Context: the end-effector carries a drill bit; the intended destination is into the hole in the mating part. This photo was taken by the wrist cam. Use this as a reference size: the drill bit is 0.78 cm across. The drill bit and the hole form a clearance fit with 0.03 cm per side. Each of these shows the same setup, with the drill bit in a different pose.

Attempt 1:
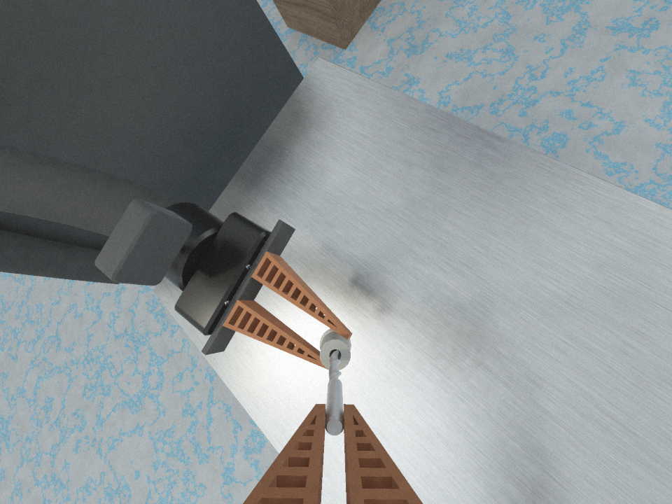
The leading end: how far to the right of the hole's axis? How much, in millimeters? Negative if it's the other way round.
0

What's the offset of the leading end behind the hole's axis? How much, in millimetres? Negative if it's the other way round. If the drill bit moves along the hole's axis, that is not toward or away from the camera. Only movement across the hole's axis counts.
0

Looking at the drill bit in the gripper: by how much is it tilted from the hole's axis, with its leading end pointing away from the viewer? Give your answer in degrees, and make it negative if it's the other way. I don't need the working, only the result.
0
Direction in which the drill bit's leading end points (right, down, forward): [0.00, 0.04, 1.00]

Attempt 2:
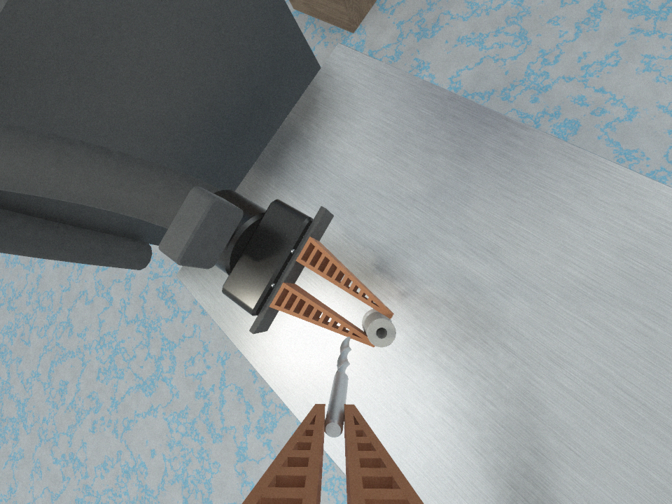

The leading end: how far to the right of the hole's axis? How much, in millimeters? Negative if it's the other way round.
-26

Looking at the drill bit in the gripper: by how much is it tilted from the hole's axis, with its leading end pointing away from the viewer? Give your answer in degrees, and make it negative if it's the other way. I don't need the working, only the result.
-3
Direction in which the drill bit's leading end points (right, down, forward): [0.10, -0.09, 0.99]

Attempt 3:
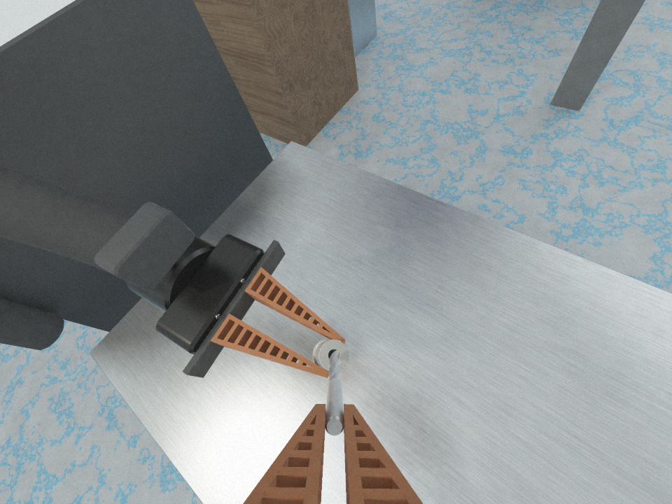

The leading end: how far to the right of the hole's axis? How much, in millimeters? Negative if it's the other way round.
0

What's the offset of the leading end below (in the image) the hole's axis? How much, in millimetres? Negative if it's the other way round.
0

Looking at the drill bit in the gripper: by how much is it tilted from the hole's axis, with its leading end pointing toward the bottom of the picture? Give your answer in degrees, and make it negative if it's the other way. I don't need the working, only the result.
-17
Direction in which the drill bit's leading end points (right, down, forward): [0.00, 0.04, 1.00]

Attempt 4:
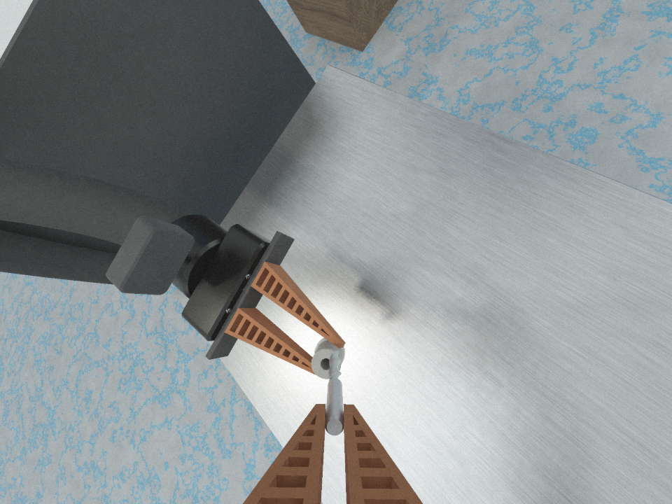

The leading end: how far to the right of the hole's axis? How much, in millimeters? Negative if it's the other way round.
4

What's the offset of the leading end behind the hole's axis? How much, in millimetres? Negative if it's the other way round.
-10
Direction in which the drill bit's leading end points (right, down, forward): [0.00, 0.04, 1.00]

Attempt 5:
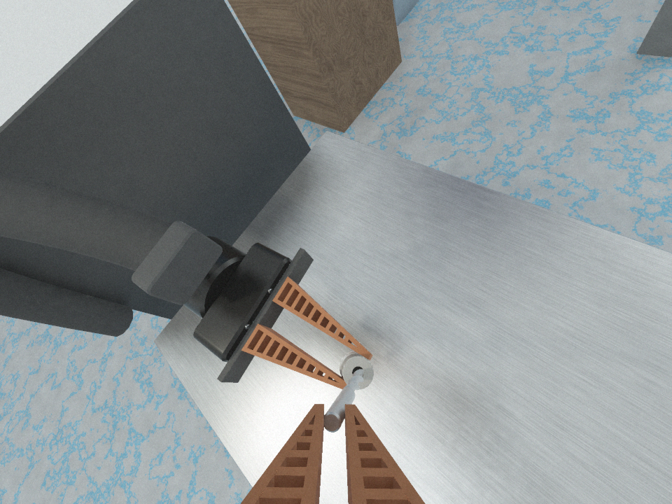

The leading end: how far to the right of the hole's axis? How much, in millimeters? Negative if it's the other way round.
1

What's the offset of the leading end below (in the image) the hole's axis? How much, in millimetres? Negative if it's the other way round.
1

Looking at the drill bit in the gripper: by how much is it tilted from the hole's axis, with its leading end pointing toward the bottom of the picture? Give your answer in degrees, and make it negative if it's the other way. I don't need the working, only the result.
-4
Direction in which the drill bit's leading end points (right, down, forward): [0.21, 0.19, 0.96]

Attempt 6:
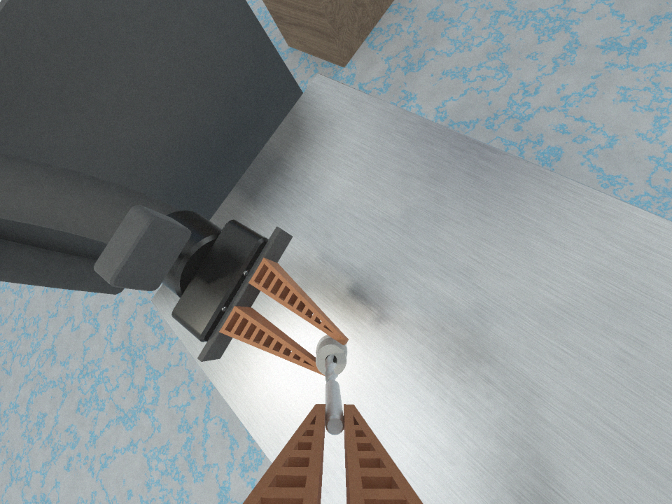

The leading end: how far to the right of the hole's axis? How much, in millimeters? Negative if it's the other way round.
-1

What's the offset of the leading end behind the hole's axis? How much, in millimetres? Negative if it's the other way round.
-1

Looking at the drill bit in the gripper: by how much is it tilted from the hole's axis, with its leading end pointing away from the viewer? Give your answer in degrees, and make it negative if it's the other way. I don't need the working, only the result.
-1
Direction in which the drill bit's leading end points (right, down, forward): [-0.04, 0.07, 1.00]

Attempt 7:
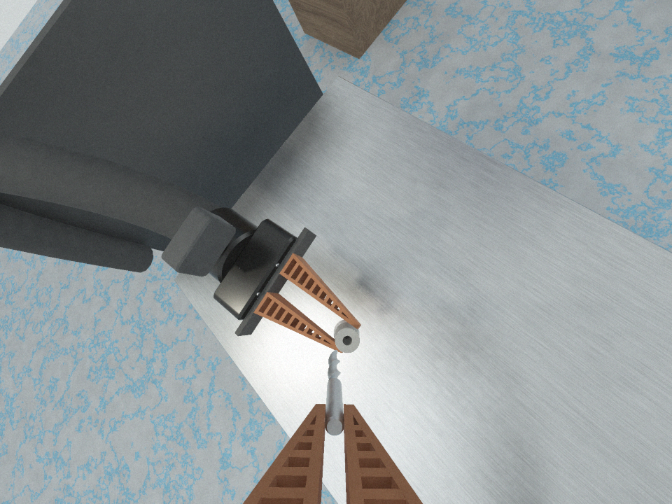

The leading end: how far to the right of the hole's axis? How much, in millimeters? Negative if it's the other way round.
-11

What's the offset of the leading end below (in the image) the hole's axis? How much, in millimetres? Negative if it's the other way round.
-4

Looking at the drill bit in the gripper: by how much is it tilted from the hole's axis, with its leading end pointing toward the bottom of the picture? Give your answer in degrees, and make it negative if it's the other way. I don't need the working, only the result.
0
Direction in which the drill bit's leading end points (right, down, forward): [-0.01, 0.03, 1.00]

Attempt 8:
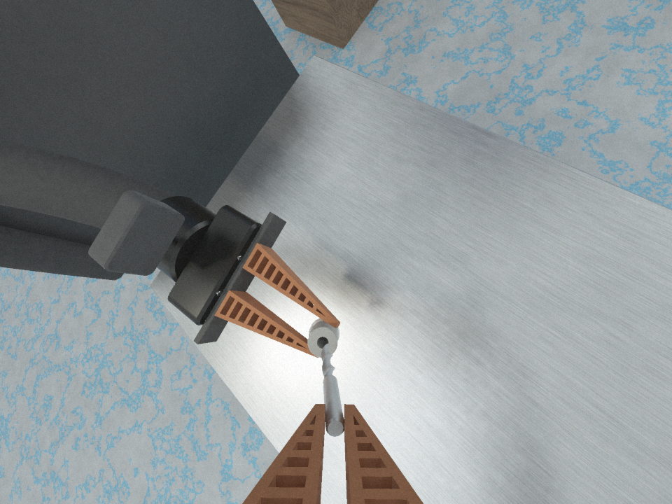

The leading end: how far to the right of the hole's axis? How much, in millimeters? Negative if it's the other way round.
3

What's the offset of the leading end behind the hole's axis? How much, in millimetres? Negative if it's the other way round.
2

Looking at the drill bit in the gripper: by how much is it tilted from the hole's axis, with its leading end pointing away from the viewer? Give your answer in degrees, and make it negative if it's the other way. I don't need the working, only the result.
-3
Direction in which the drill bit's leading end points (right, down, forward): [-0.07, -0.03, 1.00]
